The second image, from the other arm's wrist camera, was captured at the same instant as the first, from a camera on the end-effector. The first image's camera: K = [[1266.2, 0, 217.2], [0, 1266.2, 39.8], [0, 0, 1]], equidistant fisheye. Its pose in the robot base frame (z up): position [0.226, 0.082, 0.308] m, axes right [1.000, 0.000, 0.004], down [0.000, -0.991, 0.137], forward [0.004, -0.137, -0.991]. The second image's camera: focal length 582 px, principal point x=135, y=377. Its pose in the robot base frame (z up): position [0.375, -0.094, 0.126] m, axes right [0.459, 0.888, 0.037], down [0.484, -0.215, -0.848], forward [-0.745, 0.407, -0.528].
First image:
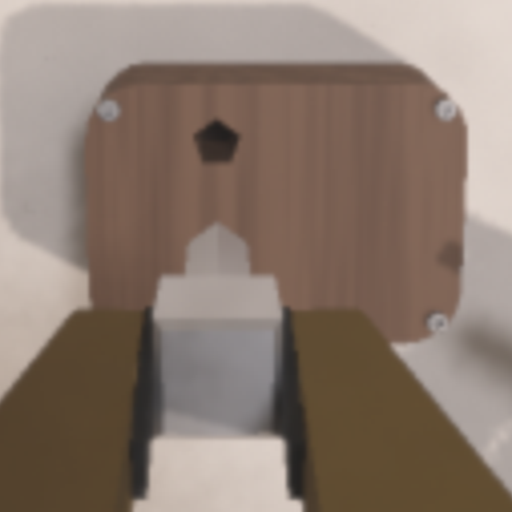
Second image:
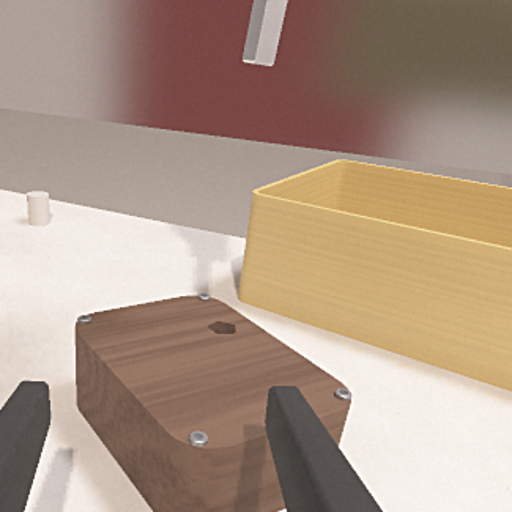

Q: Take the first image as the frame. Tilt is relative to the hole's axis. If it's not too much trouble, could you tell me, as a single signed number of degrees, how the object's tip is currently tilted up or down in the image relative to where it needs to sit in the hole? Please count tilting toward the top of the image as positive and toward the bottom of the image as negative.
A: -6.3°

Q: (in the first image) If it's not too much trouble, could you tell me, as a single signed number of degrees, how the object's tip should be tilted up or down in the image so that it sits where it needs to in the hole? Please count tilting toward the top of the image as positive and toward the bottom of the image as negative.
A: +6.3°

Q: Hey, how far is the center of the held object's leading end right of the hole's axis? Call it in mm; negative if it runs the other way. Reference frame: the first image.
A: 0.0

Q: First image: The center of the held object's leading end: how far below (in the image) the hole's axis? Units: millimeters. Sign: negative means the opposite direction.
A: -0.7
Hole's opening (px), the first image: x=216, y=142
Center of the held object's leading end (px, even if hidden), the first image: x=217, y=251
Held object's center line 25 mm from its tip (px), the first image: x=217, y=285
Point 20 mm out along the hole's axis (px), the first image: x=216, y=163
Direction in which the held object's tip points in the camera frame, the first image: [0.00, -0.03, 1.00]
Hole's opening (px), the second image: x=222, y=327
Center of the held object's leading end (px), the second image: x=258, y=64
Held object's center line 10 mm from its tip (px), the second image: x=267, y=23
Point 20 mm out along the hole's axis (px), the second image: x=229, y=274
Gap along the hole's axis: 82.7 mm
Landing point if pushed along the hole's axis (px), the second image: x=224, y=327
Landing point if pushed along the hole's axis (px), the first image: x=216, y=139

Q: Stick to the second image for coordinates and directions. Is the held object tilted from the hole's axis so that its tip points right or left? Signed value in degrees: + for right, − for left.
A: -4.8

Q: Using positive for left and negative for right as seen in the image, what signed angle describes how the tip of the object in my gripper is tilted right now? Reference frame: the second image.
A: 4.8°
